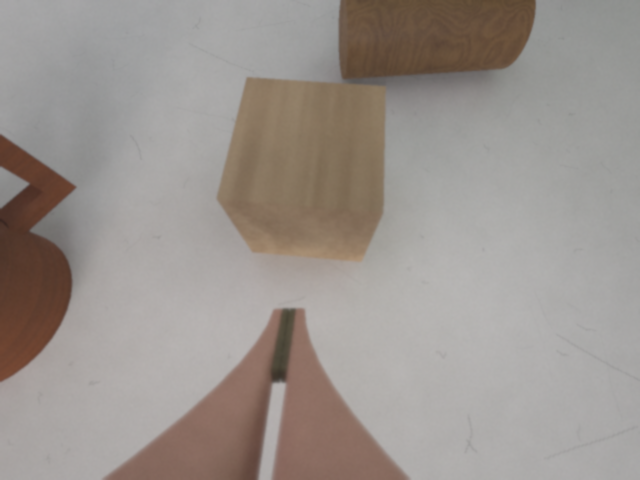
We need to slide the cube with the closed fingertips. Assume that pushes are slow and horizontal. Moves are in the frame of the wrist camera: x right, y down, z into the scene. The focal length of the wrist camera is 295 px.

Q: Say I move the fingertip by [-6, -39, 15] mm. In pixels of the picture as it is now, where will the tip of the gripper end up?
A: [279, 201]

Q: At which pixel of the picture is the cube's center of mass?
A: [310, 179]

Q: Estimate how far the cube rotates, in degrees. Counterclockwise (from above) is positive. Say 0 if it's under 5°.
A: -8

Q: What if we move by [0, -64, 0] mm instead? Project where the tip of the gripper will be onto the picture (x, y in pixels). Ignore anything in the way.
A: [289, 121]

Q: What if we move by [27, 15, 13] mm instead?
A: [365, 344]

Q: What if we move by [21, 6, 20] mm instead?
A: [347, 315]
